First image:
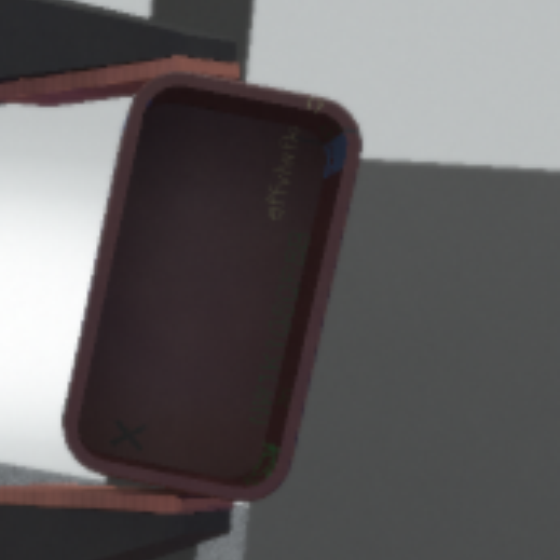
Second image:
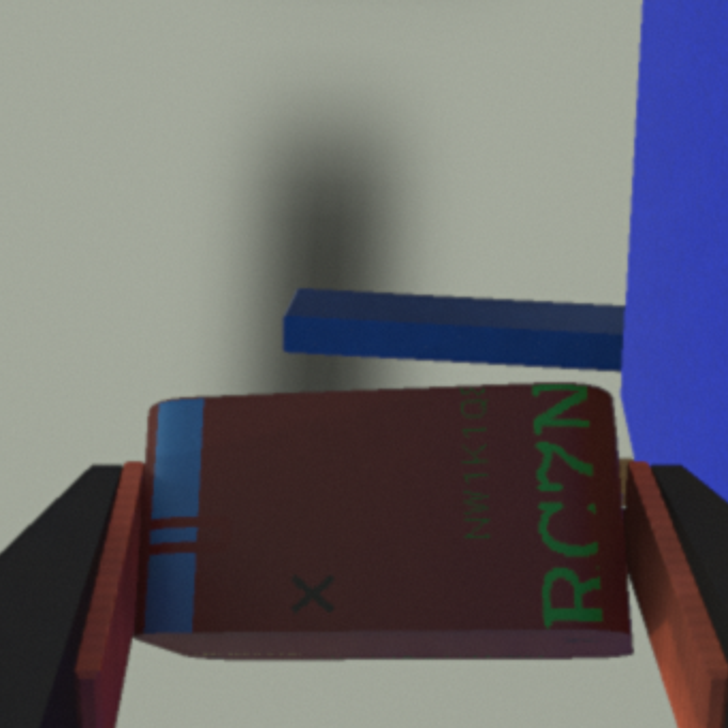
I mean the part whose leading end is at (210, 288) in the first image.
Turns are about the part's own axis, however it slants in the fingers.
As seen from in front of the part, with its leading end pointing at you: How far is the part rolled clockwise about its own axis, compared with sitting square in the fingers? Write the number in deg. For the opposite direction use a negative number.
11.8
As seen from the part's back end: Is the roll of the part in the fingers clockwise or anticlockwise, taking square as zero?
Anticlockwise
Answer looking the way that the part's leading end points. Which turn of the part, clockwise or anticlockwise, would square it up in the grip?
Clockwise
